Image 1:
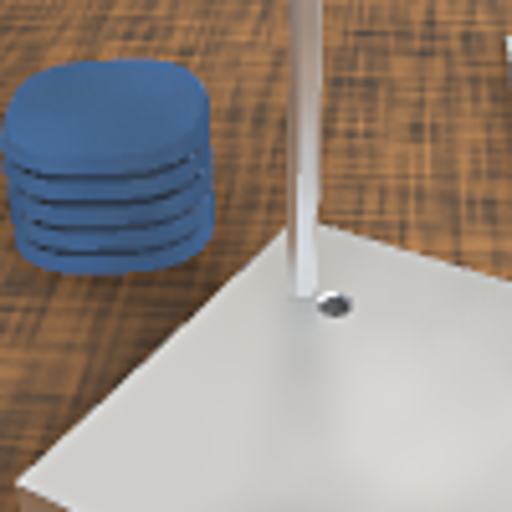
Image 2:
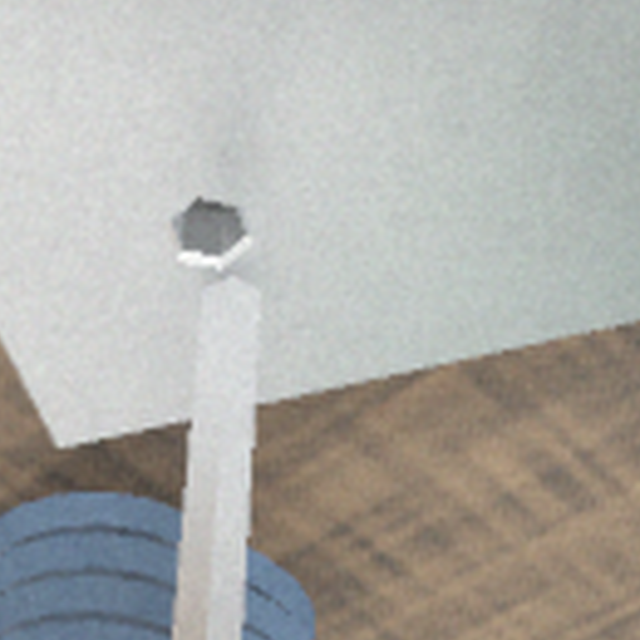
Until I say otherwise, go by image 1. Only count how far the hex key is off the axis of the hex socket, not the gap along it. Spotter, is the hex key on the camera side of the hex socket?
No
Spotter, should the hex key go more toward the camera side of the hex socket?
Yes
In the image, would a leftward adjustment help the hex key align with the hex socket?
No
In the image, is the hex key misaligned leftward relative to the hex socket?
Yes
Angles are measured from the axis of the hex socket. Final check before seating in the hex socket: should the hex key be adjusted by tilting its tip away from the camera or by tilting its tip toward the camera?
It should be adjusted by tilting its tip 3° away from the camera.
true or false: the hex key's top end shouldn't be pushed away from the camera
true
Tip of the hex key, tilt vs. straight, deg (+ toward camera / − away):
3°
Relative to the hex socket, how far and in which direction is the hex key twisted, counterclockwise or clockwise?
It's twisted 18° clockwise.
